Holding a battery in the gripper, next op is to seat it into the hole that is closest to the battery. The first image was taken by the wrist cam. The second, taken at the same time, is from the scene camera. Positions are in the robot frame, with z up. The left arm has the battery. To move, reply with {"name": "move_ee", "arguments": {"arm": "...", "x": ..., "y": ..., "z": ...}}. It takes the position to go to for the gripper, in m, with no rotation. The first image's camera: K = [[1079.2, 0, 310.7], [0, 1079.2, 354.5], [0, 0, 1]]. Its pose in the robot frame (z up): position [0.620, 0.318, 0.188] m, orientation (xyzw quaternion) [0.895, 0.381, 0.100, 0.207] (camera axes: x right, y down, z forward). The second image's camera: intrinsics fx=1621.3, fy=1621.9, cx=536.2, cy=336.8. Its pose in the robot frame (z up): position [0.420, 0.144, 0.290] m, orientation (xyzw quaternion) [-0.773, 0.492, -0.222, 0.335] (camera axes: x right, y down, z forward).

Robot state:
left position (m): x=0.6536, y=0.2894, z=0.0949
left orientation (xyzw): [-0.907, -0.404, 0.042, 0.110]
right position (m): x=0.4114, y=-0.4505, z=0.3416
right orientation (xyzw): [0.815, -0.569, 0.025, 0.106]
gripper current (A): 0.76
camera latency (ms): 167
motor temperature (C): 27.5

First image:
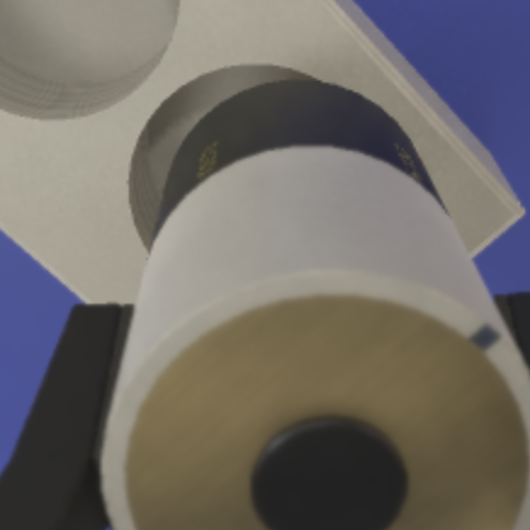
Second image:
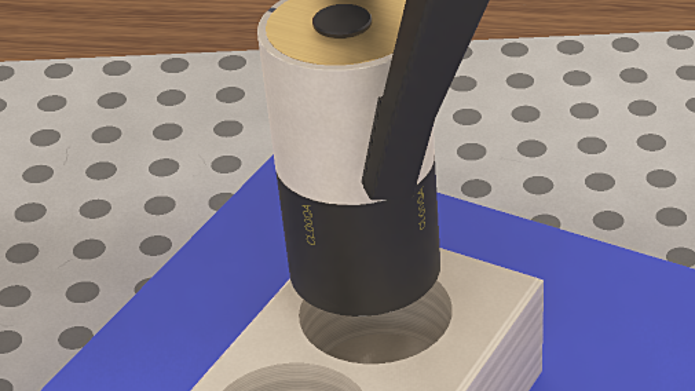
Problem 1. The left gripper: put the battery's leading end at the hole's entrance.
{"name": "move_ee", "arguments": {"arm": "left", "x": 0.6503, "y": 0.2855, "z": 0.0866}}

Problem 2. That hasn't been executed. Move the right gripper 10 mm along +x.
{"name": "move_ee", "arguments": {"arm": "right", "x": 0.4214, "y": -0.4505, "z": 0.3416}}
